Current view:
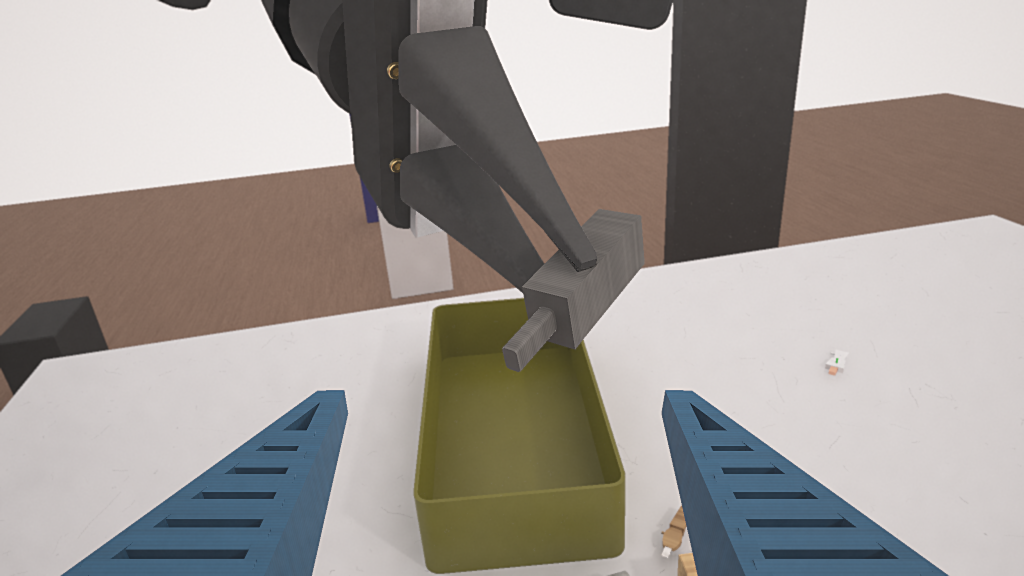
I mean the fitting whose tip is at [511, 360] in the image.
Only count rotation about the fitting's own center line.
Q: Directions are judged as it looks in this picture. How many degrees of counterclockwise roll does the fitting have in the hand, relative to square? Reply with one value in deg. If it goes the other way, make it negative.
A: 19
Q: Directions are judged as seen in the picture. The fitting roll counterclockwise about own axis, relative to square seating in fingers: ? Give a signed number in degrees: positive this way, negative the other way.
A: 19
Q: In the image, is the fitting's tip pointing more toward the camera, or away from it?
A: Toward
